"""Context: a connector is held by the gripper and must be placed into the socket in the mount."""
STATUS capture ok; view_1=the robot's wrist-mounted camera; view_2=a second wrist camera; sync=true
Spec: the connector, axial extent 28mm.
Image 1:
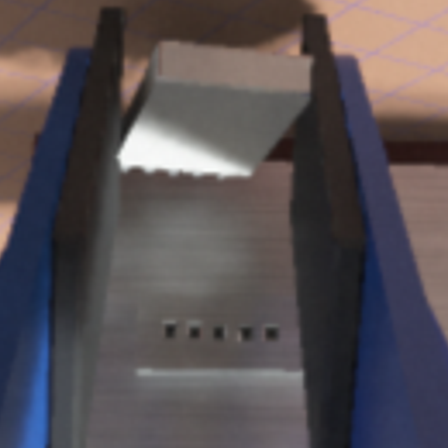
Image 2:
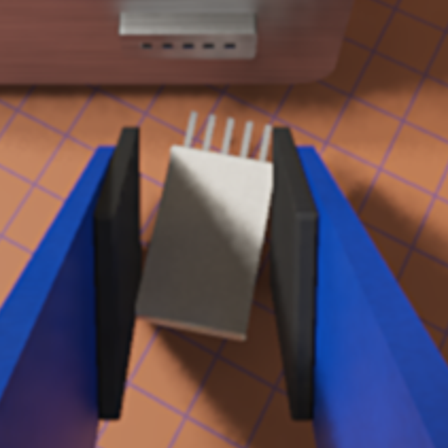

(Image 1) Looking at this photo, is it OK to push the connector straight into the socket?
No. Tilt the connector's rear end 11 degrees to the left, pivoting on its tip. Shift the connector 5.6 mm to the right and 13.9 mm toward the bottom of the picture. Then slide it straight in.
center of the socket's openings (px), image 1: (220, 331)
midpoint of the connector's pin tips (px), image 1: (172, 170)
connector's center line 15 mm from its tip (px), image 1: (203, 119)
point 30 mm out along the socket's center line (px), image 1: (233, 250)
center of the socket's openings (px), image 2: (188, 46)
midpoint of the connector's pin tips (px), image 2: (231, 119)
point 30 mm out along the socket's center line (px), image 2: (186, 289)
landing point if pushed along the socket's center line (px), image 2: (230, 92)
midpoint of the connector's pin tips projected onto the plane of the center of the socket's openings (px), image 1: (172, 182)

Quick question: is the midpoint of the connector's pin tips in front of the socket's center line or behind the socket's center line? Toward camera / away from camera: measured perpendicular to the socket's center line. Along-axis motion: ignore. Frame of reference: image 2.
behind

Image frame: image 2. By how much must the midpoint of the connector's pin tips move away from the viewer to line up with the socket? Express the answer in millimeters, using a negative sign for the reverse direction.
-13.9

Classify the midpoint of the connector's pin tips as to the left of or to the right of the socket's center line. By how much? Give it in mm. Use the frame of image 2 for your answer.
right, 5.5 mm

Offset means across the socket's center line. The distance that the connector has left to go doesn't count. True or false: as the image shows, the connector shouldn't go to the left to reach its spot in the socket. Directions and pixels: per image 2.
False
